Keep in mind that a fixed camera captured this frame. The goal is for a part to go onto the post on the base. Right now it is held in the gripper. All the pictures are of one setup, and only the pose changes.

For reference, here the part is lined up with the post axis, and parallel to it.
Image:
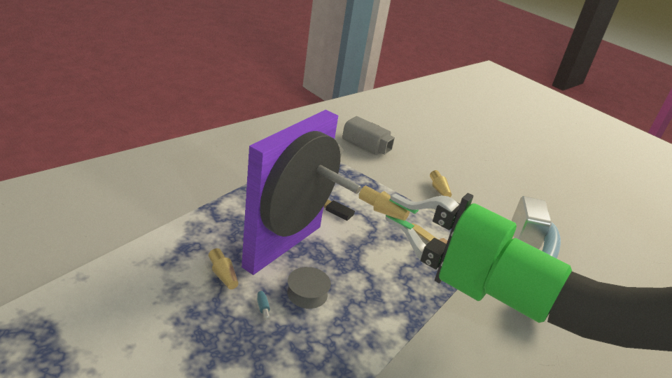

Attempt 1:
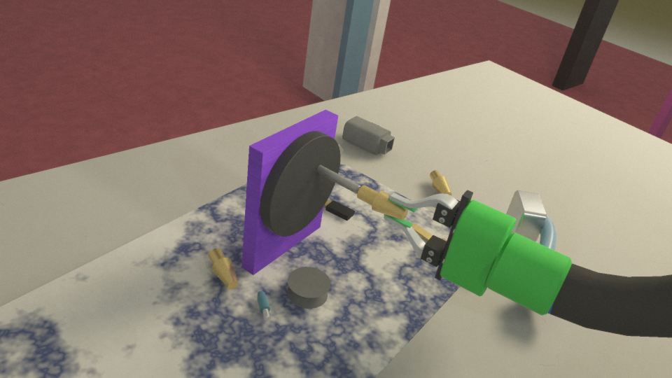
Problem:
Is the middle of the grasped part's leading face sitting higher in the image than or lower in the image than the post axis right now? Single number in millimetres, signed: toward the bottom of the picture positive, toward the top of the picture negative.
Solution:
+0.3
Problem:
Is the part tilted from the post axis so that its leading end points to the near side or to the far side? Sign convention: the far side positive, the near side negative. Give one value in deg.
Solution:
0
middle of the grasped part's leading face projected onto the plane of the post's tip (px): (358, 190)
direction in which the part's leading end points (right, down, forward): [-0.79, -0.43, 0.43]
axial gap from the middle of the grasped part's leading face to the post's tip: 2.8 mm

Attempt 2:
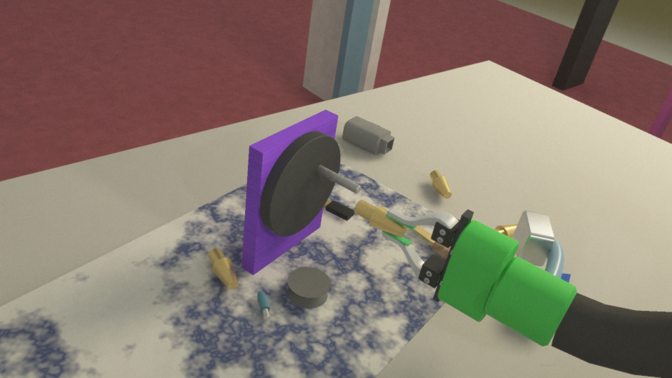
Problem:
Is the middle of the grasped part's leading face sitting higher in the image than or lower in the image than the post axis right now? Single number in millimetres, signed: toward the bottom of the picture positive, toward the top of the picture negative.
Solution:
+13.4
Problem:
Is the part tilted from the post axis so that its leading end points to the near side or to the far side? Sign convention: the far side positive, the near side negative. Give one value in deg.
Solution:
0
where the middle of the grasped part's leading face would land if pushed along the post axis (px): (345, 199)
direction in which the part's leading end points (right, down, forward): [-0.78, -0.44, 0.44]
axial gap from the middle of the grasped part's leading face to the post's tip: 15.0 mm

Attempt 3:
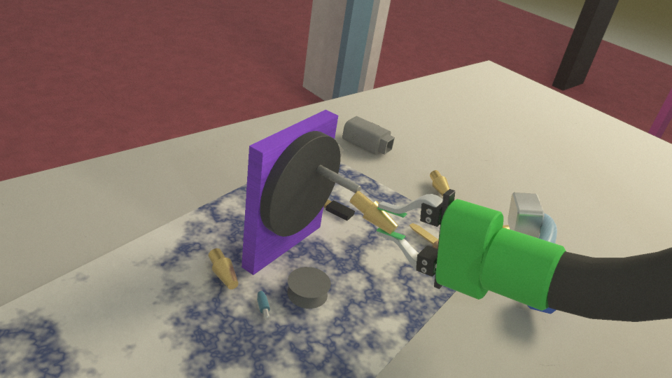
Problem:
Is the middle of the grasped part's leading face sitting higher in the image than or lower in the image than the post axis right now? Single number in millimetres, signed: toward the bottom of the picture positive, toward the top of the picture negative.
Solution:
+7.3
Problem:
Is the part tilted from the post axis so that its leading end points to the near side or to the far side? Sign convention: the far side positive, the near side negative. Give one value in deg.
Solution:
-9
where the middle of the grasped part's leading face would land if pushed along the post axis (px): (352, 195)
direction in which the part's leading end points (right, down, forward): [-0.73, -0.62, 0.28]
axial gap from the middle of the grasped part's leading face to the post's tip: 2.1 mm

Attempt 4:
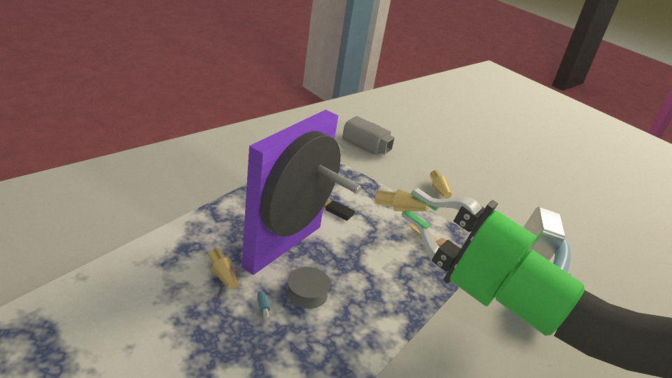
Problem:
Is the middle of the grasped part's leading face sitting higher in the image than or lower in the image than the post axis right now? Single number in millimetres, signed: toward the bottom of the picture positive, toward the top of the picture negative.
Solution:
-2.5
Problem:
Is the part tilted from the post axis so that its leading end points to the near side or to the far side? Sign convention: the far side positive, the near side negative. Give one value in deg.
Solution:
0
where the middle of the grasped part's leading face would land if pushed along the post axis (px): (361, 188)
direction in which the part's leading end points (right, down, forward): [-0.90, -0.15, 0.42]
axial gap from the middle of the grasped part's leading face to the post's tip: 18.8 mm
